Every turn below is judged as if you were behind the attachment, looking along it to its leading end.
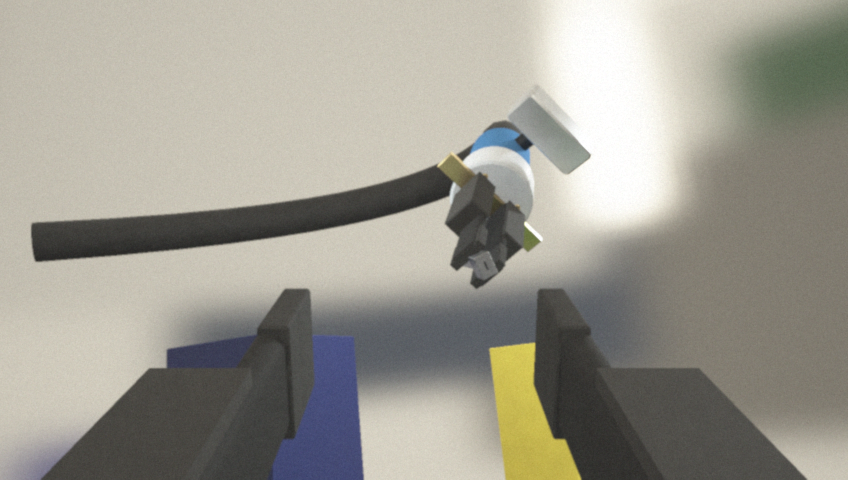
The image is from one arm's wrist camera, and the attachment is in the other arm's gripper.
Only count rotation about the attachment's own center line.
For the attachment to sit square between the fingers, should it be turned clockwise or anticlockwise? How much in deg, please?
Clockwise, 22°
